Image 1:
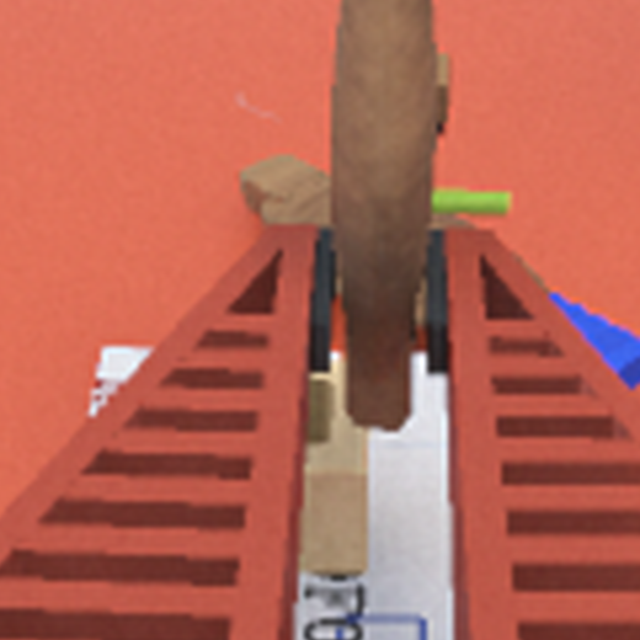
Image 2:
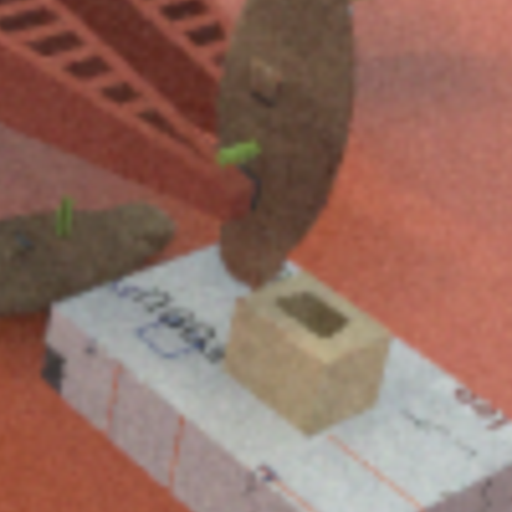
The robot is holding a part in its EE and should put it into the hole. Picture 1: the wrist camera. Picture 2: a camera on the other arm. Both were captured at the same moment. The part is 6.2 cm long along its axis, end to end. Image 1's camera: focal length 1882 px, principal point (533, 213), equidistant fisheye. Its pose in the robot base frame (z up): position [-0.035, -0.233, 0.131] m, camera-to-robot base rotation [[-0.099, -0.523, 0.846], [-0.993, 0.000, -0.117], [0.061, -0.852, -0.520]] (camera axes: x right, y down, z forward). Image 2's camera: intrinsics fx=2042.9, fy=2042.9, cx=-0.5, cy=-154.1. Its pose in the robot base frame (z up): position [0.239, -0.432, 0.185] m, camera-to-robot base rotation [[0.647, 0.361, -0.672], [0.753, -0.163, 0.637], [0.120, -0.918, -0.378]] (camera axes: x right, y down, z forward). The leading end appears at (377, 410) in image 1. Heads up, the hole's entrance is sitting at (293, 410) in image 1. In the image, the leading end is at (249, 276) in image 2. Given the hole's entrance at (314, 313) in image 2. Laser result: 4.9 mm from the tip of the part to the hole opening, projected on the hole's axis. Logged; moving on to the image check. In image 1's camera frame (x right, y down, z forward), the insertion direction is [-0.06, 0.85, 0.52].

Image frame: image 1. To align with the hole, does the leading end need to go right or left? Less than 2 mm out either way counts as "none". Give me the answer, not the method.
left
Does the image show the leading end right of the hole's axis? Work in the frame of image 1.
yes
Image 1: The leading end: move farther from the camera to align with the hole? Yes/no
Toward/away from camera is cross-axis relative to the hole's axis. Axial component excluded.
yes
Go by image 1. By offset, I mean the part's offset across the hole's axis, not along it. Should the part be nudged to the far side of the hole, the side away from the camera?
Yes
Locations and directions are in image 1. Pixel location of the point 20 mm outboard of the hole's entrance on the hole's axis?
(291, 224)
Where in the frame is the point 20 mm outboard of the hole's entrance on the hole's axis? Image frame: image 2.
(340, 189)
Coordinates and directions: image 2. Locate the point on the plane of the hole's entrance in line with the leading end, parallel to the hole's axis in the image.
(243, 306)
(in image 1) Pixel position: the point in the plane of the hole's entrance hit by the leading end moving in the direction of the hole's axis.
(376, 453)
